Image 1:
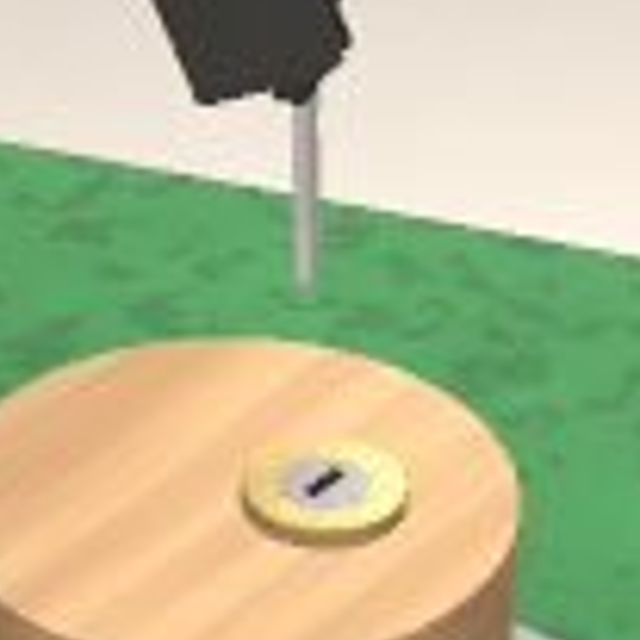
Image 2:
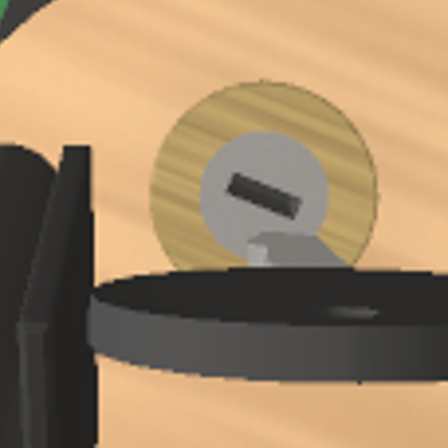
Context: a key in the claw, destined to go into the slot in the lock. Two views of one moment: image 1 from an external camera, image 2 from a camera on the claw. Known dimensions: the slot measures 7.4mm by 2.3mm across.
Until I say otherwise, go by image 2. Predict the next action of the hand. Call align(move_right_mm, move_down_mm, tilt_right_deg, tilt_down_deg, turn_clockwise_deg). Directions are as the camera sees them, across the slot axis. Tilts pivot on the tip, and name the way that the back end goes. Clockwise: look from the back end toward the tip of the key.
align(-0.6, -2.5, -4, -1, 21)
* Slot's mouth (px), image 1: (324, 482)
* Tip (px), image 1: (310, 286)
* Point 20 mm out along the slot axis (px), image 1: (327, 359)
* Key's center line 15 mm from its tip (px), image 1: (308, 191)
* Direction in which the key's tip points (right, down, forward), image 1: [0.04, 0.80, 0.59]
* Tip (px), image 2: (272, 244)
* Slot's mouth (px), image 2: (264, 196)
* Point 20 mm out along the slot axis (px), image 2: (264, 207)
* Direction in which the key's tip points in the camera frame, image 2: [-0.07, -0.02, 1.00]
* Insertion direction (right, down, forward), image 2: [-0.01, 0.00, 1.00]
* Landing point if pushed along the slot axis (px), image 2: (270, 220)
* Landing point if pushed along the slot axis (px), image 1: (306, 482)
